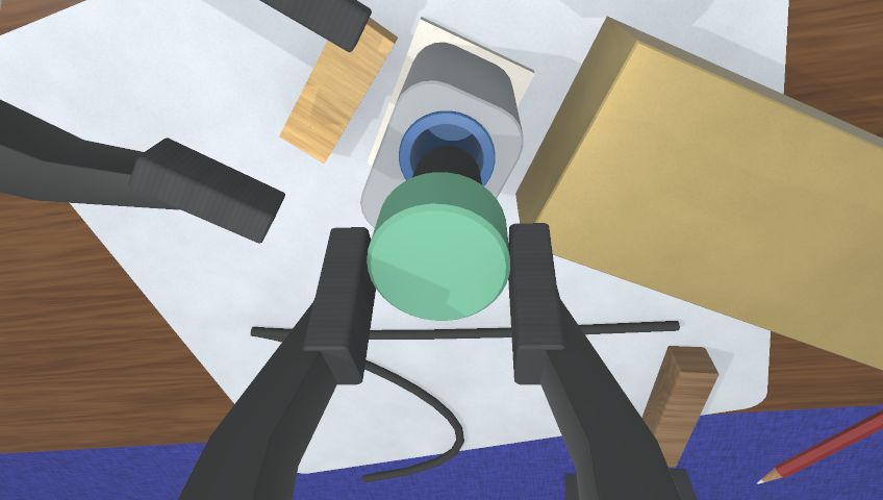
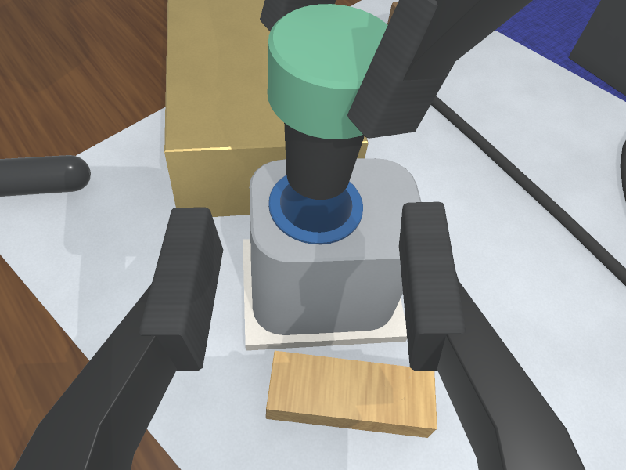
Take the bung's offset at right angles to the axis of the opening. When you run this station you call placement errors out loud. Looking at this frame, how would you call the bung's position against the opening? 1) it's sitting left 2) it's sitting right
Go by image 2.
1
